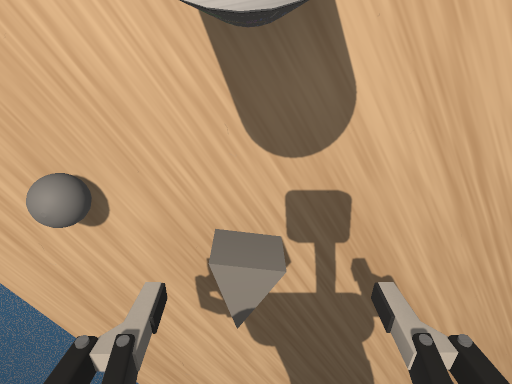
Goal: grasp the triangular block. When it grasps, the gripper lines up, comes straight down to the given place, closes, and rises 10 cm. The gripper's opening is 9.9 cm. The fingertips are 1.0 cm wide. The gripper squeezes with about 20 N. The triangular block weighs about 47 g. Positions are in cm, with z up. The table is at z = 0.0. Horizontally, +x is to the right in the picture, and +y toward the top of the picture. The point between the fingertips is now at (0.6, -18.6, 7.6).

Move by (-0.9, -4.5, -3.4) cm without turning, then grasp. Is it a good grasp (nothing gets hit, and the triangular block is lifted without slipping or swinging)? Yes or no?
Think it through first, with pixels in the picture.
Open fingertips: (175, 302) and (327, 302)
Their height above the table: 4.2 cm
Way in: clear.
Between the pads: nothing. They close 0.4 cm short of it.
Answer: No

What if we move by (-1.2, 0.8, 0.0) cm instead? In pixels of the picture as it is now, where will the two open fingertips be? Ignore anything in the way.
(137, 277) and (349, 277)

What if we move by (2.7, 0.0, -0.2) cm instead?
(223, 286) and (425, 286)

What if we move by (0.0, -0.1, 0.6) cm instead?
(163, 301) and (376, 300)

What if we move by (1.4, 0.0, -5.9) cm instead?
(211, 221) and (362, 222)

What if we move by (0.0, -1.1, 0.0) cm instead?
(169, 306) and (368, 305)

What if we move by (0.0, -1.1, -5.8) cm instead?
(190, 237) and (338, 237)

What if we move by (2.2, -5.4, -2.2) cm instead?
(221, 326) and (378, 326)

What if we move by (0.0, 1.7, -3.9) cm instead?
(179, 216) and (353, 217)
